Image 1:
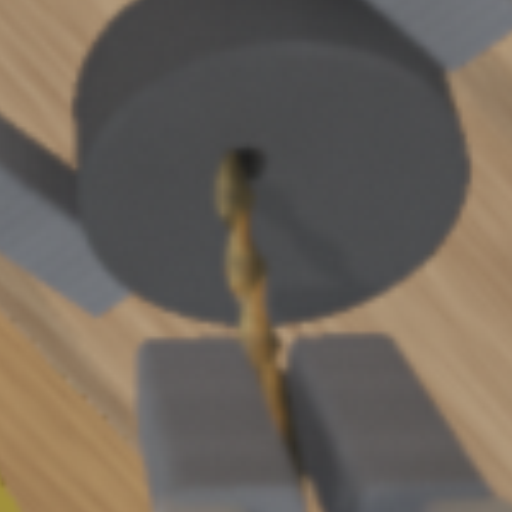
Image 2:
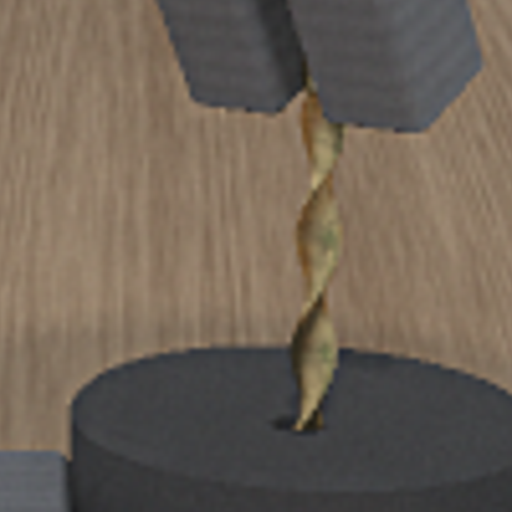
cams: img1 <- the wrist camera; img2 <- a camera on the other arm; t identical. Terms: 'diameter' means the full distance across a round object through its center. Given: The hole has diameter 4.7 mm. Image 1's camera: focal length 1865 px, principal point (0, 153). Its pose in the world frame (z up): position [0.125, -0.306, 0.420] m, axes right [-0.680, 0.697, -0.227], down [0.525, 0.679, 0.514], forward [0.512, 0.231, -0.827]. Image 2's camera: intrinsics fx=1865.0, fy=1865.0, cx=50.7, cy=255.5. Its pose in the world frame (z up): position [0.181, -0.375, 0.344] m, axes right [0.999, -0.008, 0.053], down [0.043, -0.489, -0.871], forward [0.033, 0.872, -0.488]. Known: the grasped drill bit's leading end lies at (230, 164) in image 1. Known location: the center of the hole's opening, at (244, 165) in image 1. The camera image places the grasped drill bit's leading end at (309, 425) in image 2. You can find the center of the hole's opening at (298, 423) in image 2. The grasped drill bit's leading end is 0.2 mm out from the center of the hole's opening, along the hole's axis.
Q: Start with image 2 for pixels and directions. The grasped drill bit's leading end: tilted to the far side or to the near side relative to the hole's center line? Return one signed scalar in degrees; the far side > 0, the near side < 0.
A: -1
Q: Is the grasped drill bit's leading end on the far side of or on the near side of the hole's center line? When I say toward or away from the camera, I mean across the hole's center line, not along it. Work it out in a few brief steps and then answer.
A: Image 2: leading end at (309, 425), hole at (298, 423)
Image 1: leading end at (230, 164), hole at (244, 165)
Let g be the gap along the axis, d the offset away from image 2's camera, and s the offset to the right in image 2
s ≈ 1.0 mm
In image 2 it looks -0.2 mm out along the axis: 0.95 g + 0.3 d = -0.2
In image 1 it looks -0.4 mm out along the axis: 0.68 g + 0.66 d + 0.32 s = -0.4
Solving: g = 0.2 mm, d = -1.3 mm
=> near side
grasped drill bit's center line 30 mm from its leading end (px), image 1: (267, 388)
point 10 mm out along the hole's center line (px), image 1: (255, 232)
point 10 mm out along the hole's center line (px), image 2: (303, 310)
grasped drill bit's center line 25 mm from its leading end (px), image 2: (323, 134)
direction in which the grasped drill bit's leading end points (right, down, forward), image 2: [-0.02, 0.98, 0.19]
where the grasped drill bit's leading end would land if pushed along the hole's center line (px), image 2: (309, 428)
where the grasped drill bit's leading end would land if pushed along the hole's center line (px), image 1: (230, 162)
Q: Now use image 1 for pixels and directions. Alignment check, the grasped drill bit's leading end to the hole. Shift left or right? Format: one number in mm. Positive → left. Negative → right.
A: -1.4
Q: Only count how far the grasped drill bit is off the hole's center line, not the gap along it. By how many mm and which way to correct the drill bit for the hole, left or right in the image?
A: 1.4 mm right
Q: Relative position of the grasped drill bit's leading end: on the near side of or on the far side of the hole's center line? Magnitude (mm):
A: near side, 0.7 mm
